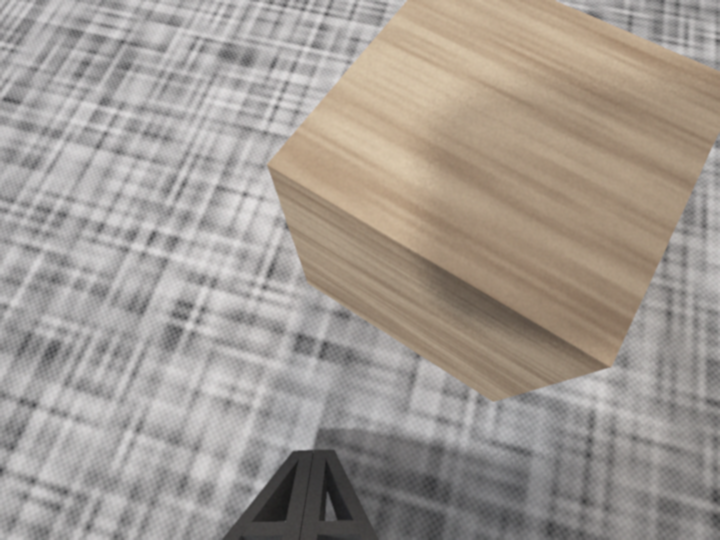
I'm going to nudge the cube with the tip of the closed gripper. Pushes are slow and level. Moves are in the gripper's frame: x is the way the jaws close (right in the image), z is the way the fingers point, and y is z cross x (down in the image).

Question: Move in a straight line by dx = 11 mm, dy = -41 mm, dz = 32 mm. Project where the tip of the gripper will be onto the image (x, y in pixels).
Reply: [362, 239]

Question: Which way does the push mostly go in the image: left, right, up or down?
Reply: up

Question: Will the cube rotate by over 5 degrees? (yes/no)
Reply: yes

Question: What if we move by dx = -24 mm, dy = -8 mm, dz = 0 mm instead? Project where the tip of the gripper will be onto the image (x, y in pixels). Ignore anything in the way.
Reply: [196, 433]
